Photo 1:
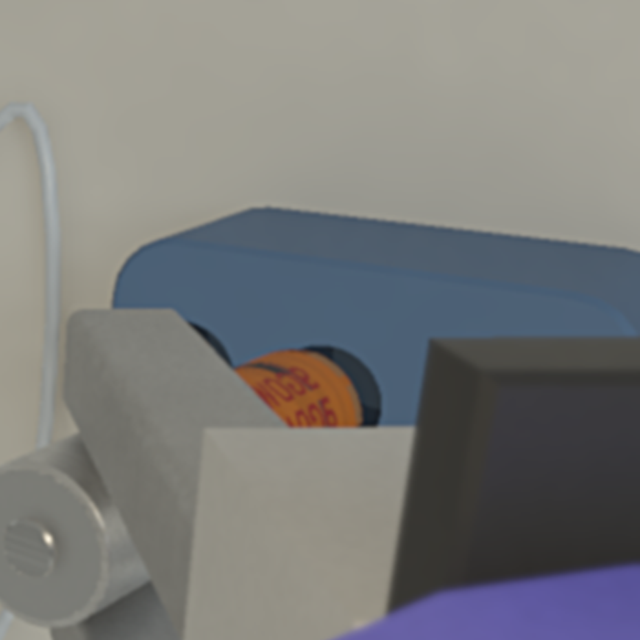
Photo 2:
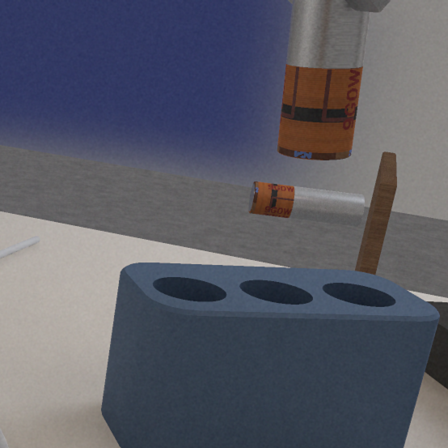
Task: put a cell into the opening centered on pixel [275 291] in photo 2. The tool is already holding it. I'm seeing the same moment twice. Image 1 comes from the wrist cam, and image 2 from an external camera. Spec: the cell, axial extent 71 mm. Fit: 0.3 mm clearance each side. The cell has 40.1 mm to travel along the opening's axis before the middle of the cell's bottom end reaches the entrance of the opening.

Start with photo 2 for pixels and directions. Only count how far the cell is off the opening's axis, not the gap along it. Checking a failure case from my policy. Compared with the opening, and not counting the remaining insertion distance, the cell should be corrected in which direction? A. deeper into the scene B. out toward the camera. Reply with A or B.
B

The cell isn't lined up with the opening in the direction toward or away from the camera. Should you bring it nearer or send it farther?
Nearer

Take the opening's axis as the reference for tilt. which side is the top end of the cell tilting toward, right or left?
left

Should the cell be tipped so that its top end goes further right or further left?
right

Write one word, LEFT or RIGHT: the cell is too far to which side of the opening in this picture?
RIGHT

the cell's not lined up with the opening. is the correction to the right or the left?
to the left

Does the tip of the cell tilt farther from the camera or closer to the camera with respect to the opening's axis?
farther
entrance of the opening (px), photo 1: (321, 403)
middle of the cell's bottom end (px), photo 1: (295, 415)
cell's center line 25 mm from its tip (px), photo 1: (216, 454)
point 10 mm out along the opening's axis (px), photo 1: (302, 416)
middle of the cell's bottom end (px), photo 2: (313, 153)
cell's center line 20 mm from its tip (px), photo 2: (321, 84)
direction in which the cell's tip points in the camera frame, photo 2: [0.00, 0.93, 0.37]
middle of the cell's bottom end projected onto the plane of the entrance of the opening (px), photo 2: (286, 282)
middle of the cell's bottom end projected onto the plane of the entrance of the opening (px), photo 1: (375, 360)
